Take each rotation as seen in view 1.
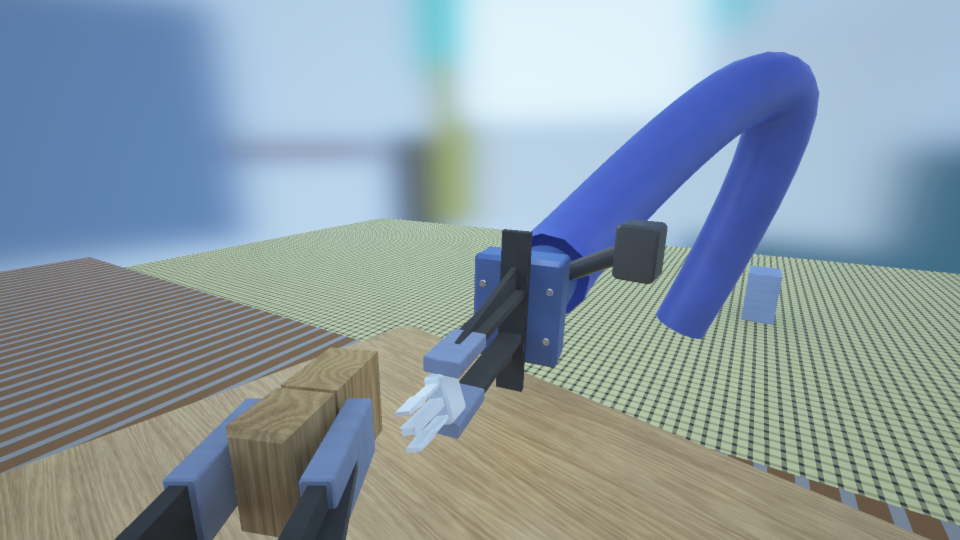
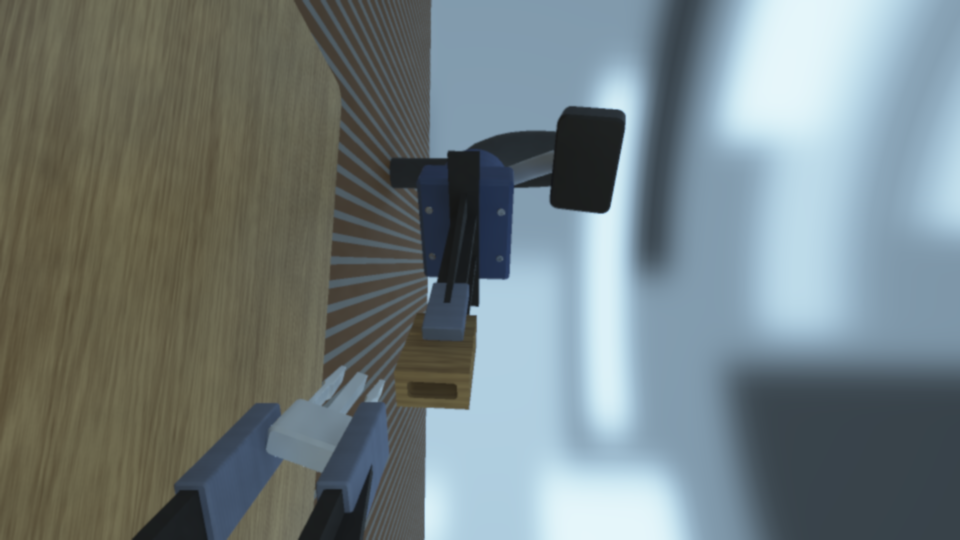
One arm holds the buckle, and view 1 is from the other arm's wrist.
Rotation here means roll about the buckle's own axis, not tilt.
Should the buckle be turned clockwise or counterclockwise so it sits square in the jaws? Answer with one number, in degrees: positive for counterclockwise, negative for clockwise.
-19
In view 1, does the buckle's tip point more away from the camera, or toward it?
Toward
